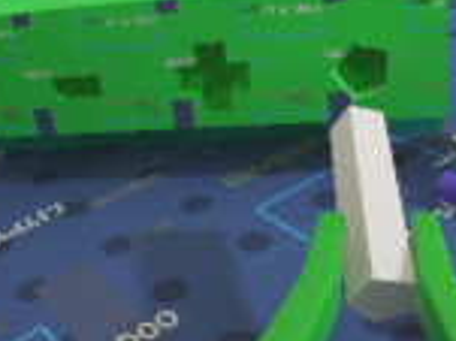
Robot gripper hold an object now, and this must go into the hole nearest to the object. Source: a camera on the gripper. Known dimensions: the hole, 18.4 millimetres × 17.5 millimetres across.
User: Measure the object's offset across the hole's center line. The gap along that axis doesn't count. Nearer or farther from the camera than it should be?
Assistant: farther

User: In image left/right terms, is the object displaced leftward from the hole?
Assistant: Yes

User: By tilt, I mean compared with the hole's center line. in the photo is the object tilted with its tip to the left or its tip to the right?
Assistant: left

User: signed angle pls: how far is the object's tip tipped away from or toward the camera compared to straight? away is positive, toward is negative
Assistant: -10°

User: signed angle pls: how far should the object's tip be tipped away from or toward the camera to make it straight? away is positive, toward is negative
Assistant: +10°

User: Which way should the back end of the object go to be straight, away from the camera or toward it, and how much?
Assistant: Toward the camera, 10 degrees.
